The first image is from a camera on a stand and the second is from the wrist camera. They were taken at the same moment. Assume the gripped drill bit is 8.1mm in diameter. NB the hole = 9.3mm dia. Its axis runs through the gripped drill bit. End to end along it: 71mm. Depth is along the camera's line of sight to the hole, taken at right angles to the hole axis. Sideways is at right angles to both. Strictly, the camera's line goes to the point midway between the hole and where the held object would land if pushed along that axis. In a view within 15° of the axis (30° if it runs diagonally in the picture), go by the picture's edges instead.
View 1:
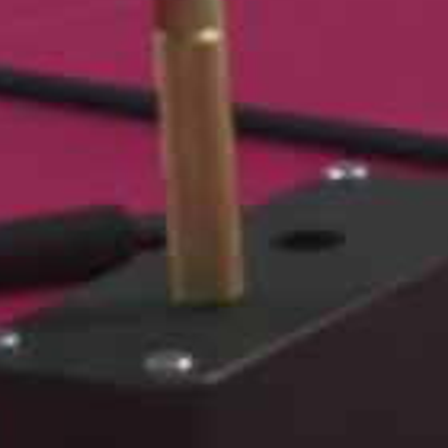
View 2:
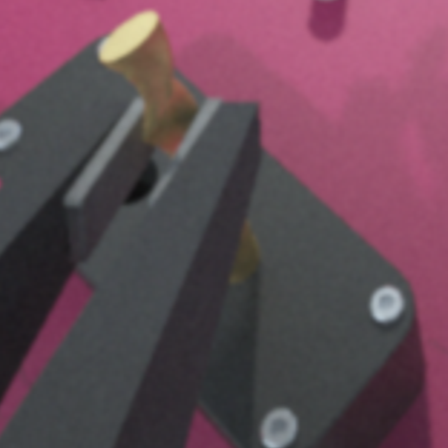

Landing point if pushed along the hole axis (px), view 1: [209, 301]
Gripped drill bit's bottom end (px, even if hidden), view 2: [236, 260]
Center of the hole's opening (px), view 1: [307, 240]
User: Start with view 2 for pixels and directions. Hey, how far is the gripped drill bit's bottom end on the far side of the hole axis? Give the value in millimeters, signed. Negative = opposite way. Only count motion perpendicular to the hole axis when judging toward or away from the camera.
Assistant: -24.1
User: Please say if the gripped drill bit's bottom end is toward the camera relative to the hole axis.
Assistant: Yes
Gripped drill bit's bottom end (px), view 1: [208, 300]
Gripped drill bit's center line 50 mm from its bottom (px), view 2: [169, 119]
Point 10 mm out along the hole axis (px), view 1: [301, 158]
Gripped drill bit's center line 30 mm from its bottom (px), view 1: [189, 45]
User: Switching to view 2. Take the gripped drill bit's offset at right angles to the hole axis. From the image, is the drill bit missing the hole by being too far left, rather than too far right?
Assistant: No
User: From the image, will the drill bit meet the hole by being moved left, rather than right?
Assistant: Yes
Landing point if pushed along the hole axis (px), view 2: [236, 260]
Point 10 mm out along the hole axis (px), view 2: [117, 154]
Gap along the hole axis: 0.1 mm
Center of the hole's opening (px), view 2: [131, 179]
